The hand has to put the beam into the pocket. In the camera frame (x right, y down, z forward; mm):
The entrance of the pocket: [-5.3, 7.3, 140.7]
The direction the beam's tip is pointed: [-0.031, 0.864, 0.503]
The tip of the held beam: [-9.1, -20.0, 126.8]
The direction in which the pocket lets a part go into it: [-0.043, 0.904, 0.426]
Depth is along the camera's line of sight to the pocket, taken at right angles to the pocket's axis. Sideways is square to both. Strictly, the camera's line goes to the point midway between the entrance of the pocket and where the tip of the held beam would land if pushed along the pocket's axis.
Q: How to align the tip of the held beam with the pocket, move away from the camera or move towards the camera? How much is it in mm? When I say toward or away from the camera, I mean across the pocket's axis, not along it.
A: away, 0.7 mm
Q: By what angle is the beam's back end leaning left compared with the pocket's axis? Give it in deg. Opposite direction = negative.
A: 1
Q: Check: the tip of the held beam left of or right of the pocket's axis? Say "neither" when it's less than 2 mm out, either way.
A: left
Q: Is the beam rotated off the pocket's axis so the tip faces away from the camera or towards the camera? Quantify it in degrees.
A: away, 5°
